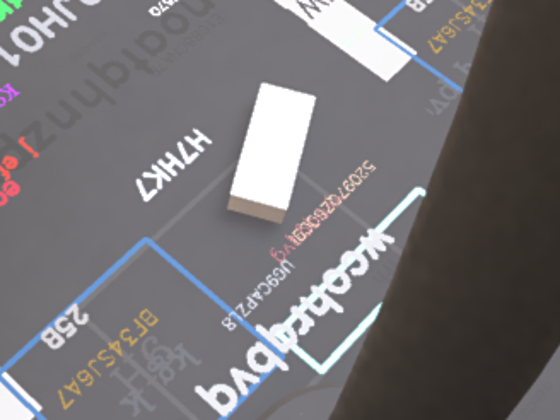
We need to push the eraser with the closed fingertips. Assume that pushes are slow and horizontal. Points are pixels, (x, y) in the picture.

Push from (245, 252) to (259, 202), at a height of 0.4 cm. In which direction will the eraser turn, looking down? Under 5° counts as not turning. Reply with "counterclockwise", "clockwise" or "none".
none
